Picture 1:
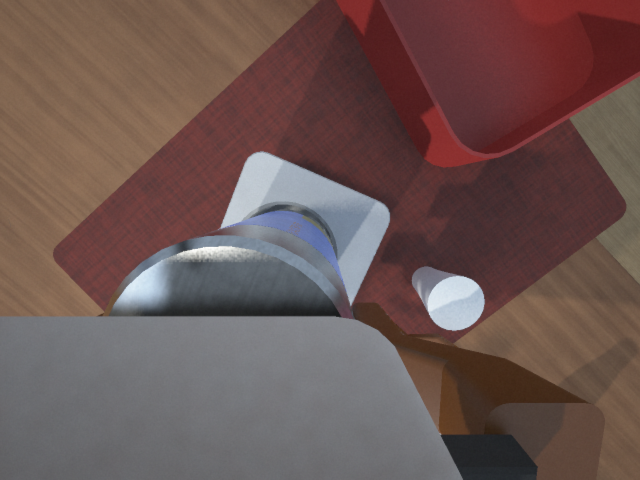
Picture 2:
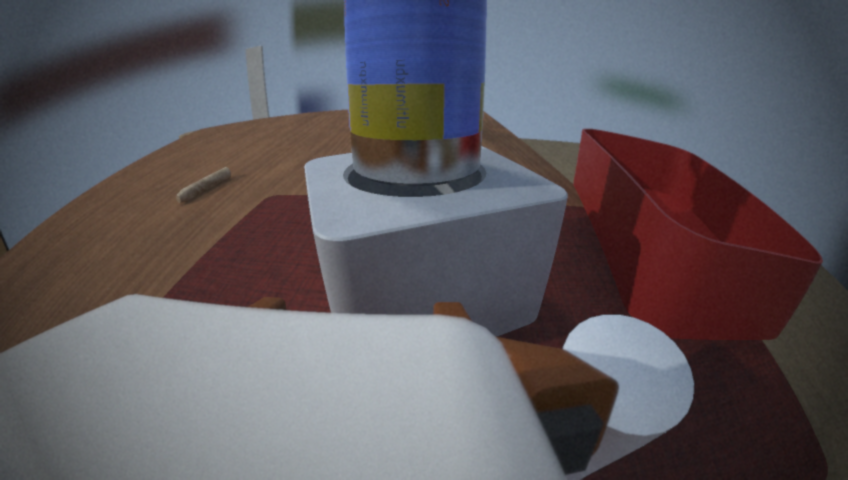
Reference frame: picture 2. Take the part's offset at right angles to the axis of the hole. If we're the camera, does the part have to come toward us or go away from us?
away from us
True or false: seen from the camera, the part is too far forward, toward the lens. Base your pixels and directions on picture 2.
True
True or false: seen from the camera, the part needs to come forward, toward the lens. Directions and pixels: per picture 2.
False
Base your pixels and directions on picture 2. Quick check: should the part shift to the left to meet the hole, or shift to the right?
It should shift to the left.
